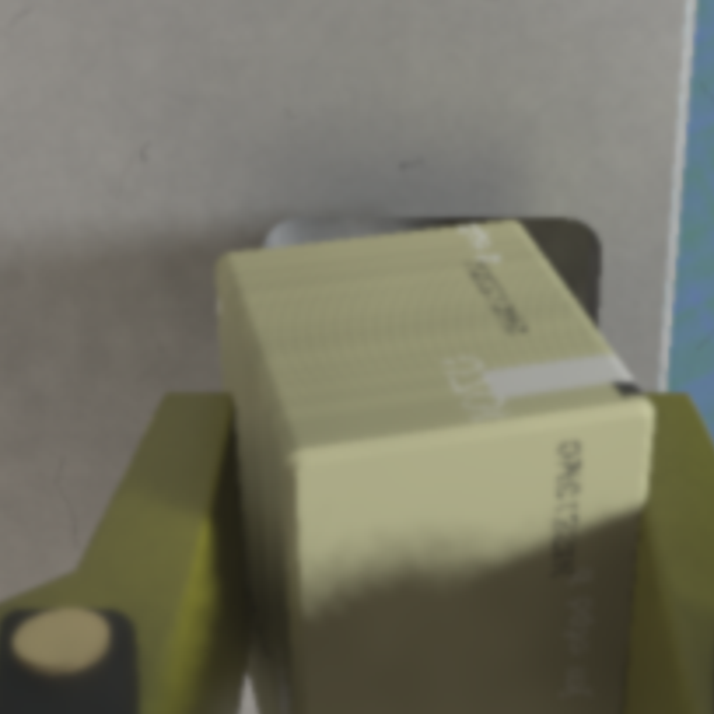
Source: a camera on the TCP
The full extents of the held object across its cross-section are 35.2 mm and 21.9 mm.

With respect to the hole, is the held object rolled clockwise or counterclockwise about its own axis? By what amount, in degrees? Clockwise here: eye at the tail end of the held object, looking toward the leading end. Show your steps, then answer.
Across its leading end, its midline runs from [235, 463] to [504, 424]
Matched to the hole, that would run from [235, 463] to [504, 424]
So it's rolled about 0°
Final answer: 0 degrees
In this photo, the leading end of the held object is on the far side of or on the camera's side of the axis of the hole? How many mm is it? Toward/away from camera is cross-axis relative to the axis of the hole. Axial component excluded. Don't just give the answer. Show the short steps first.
Leading end at [372, 443], hole at [432, 441]
Gap along the axis ≈ 8.2 mm
Pushed straight in, it lands at [375, 390]
Its miss has a component of 49.6 px towards the camera
Scale that way ≈ 10.86 px/mm
Offset = 49.6 / 10.86 = 4.6 mm
Final answer: 4.6 mm to the camera's side
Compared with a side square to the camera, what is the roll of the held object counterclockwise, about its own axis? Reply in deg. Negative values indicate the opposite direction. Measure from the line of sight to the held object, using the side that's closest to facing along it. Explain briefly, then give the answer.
Across its leading end, its midline runs from [235, 463] to [504, 424]
Square to the camera, that would run from [245, 499] to [498, 388]
So it's rolled about 19° clockwise
Final answer: -19
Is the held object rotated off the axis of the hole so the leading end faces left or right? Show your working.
Leading end at [372, 443]
20 mm back along its center line: [445, 612]
If it were straight, that would be at [363, 605]
The difference has a component of 82.8 px right
At about 15.63 px/mm, that's 82.8 / 15.63 = 5.3 mm
Its tail end leans asin(5.3 / 20) = 15° that way, so its leading end points left
Final answer: Left
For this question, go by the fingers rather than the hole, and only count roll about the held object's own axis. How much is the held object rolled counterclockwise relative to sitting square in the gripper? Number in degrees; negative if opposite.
0
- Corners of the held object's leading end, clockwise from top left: [222, 257], [511, 224], [497, 598], [246, 642]
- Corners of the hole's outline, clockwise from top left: [261, 217], [604, 217], [581, 635], [283, 635]
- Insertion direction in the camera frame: [0.00, -0.46, 0.89]
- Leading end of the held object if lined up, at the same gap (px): [432, 496]
